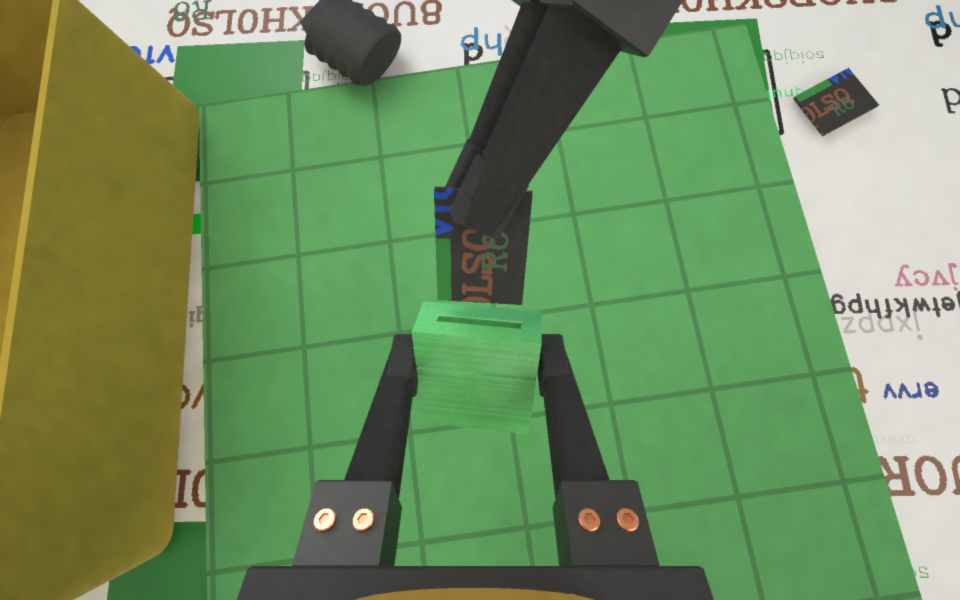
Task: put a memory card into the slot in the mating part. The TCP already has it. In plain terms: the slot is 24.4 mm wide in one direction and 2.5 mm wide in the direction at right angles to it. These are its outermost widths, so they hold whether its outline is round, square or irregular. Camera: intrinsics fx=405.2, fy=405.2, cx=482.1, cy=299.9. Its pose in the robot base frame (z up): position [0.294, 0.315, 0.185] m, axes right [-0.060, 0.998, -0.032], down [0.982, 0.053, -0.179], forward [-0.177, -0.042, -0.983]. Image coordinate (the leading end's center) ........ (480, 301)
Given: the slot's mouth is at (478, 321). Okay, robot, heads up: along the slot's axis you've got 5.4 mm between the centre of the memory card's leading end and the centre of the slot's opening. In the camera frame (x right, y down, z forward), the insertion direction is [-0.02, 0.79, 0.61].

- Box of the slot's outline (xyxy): [436, 314, 521, 327]
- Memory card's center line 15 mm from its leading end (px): (481, 253)
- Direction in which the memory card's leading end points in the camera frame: [-0.03, 0.85, 0.52]
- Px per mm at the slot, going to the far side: 2.3
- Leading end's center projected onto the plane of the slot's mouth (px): (479, 315)
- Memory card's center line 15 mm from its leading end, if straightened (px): (480, 255)
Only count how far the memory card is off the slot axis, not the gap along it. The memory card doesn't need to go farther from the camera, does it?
No, it doesn't.
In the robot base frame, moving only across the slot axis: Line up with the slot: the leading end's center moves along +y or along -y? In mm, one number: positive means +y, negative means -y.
-0.1
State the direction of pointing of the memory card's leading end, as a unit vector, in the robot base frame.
[0.75, -0.01, -0.67]
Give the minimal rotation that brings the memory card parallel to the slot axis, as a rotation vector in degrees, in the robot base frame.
[0, 6, 0]
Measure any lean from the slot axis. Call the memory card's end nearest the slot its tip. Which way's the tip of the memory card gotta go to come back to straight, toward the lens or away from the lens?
Away
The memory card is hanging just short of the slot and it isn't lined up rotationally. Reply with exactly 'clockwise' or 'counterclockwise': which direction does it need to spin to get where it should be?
clockwise
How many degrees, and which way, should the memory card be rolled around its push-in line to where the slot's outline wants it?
3° clockwise.
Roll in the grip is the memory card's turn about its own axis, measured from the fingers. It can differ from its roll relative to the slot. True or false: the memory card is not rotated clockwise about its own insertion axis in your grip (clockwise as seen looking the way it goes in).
False
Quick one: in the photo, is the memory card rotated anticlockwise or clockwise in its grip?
It's rotated clockwise in its grip.
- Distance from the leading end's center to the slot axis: 2.6 mm
